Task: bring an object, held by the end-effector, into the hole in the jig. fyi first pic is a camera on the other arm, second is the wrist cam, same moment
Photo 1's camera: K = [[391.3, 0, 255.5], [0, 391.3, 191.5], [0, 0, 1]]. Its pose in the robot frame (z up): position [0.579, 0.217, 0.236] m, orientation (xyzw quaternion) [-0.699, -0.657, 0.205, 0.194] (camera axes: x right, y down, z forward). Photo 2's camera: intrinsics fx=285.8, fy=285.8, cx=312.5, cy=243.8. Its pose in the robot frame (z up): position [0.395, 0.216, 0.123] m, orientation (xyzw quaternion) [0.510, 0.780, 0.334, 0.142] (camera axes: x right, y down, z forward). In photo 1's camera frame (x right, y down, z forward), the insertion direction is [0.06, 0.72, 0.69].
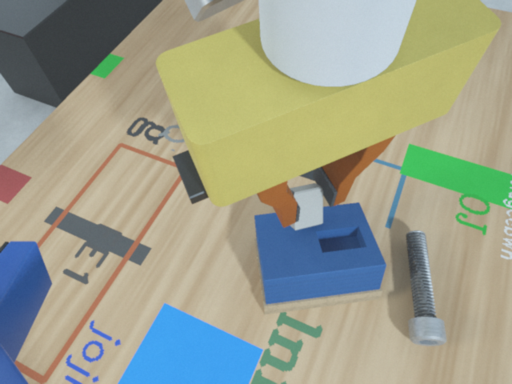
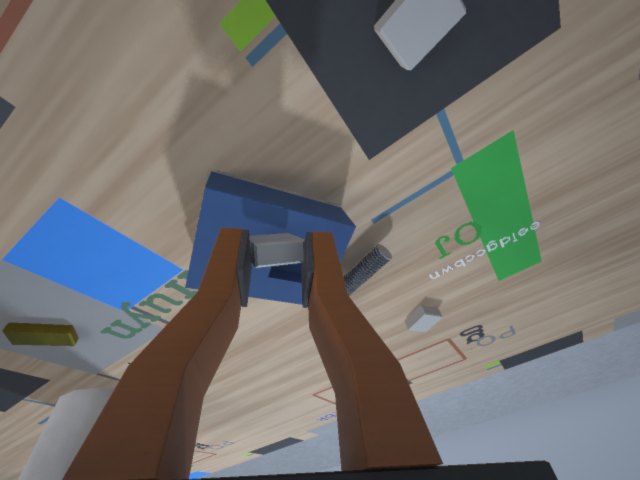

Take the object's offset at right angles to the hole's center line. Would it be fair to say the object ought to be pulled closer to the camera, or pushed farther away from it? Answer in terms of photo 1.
pulled

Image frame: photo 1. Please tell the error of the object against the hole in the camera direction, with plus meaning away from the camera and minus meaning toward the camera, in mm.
+5.0 mm

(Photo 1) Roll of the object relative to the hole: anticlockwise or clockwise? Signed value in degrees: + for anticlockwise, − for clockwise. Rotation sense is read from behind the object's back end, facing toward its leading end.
+16.2

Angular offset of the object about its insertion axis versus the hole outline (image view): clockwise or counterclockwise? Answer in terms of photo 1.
counterclockwise

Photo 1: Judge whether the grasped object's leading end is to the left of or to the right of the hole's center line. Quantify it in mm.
20.8 mm left

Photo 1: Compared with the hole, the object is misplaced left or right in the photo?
Left

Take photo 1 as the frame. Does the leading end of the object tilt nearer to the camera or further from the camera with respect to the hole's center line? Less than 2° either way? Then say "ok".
nearer

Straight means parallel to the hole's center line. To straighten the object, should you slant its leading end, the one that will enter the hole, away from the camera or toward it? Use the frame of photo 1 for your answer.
away
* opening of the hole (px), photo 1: [340, 239]
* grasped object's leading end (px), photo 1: [305, 224]
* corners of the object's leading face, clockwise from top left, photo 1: [290, 225], [315, 219], [320, 224], [295, 230]
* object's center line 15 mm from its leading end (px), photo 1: [305, 201]
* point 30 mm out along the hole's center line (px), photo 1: [346, 202]
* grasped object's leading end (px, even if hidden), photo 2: [267, 244]
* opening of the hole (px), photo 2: [298, 268]
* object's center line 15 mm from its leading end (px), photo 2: [275, 249]
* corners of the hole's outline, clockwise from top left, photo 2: [277, 248], [328, 259], [317, 285], [267, 277]
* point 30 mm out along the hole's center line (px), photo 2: [311, 311]
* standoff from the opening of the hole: 3.5 mm
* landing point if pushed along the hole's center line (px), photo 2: [267, 240]
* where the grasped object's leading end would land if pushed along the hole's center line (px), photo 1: [305, 228]

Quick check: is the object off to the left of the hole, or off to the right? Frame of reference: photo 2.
It's off to the left.
